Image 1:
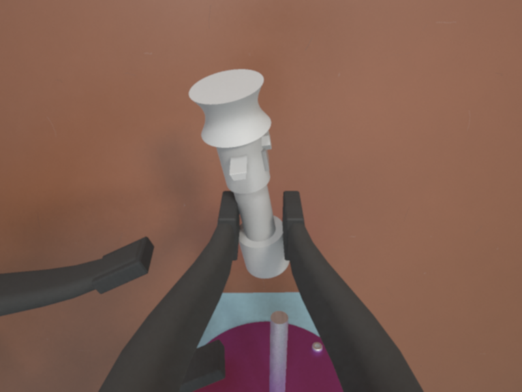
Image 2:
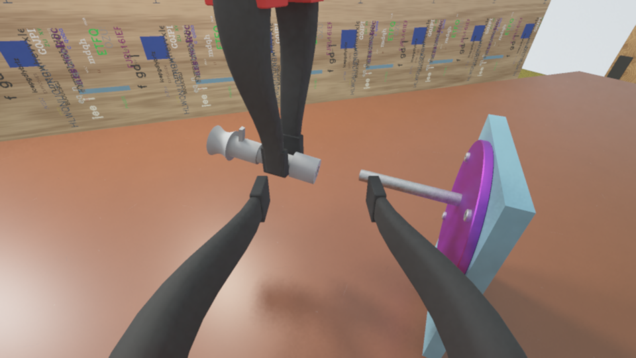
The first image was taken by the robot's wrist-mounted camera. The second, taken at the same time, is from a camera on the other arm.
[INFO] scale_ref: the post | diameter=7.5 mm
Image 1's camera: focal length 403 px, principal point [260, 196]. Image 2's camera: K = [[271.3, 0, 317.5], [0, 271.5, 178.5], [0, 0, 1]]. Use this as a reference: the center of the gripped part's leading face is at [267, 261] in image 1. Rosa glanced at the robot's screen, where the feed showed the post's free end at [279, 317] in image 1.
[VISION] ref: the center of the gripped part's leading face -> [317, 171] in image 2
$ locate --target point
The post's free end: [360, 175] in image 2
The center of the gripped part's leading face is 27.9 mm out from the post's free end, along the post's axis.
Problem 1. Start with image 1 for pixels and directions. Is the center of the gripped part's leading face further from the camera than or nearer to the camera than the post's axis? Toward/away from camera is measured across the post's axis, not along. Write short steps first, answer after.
Image 1: leading end at [267, 261], post at [279, 317]
Image 2: leading end at [317, 171], post at [360, 175]
Let g be the gap along the axis, d the offset away from image 1's camera, and s the offset to the right in image 1
s ≈ -5.3 mm
In image 1 it looks 20.9 mm out along the axis: 0.69 g + 0.72 d + 0.02 s = 20.9
In image 2 it looks 28.0 mm out along the axis: 0.98 g - 0.11 d - 0.14 s = 28.0
Solving: g = 28.1 mm, d = 2.3 mm
So: Further
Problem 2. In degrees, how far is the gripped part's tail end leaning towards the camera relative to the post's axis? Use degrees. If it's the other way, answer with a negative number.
+11
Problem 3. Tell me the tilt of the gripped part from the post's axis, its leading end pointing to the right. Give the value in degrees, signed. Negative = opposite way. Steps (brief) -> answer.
Leading end at [267, 261]
50 mm back along its center line: [242, 156]
If it were straight, that would be at [268, 141]
The difference has a component of 24.4 px to the left
At about 3.09 px/mm, that's 24.4 / 3.09 = 7.9 mm
Its tail end leans asin(7.9 / 50) = 9° that way, so its leading end points to the right
So: +9
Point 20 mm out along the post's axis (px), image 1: [280, 281]
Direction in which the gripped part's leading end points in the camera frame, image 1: [0.17, 0.76, 0.63]
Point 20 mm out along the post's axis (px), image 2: [331, 167]
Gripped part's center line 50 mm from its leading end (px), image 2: [247, 150]
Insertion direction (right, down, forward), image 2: [0.91, 0.25, -0.32]
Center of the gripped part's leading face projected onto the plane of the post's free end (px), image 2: [357, 182]
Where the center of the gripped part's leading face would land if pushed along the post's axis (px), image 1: [267, 312]
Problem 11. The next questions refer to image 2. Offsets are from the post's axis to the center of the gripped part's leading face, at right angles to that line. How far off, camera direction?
2.7 mm too close to the camera.
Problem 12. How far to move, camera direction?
2.7 mm away from the camera.
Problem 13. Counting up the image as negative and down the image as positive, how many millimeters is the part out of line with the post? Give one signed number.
+5.1 mm
